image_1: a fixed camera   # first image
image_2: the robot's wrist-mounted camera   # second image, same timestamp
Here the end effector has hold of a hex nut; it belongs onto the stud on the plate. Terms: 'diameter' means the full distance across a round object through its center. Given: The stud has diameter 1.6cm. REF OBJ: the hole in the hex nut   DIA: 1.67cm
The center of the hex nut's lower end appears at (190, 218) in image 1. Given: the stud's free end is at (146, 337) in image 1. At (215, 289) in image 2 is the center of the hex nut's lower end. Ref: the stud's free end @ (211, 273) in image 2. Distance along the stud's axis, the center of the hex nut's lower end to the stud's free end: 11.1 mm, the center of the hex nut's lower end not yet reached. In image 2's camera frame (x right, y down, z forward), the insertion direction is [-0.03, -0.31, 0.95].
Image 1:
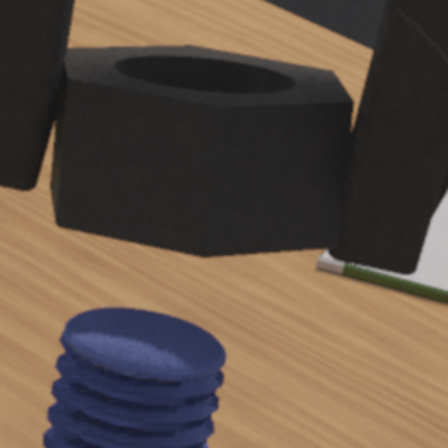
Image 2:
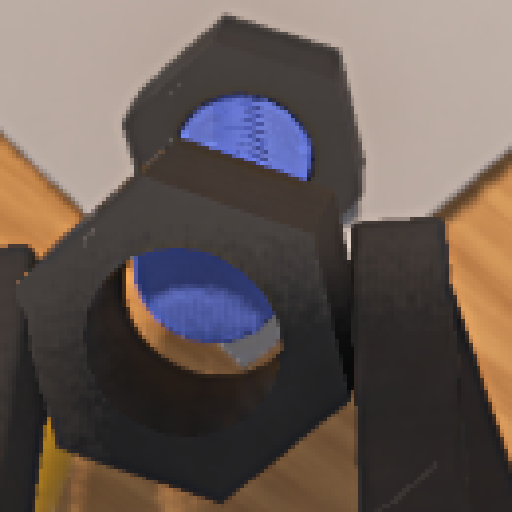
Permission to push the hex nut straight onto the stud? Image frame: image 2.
No. Tilt the hex nut's tail end 6.3° right and 3.0° farther from the camera, pivoting on its leading end. Move the hex nut 0.7 mm left and 3.6 mm farther from the camera. Then guide it straight on.
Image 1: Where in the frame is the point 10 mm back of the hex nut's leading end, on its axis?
(201, 112)
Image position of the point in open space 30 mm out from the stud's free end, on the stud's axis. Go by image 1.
(204, 27)
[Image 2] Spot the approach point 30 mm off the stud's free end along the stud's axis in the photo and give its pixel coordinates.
(169, 422)
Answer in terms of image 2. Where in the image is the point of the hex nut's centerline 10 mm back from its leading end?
(191, 328)
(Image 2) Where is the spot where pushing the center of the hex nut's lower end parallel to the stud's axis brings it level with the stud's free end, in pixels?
(227, 242)
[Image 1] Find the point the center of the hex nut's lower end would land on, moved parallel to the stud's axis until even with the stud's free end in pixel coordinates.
(169, 329)
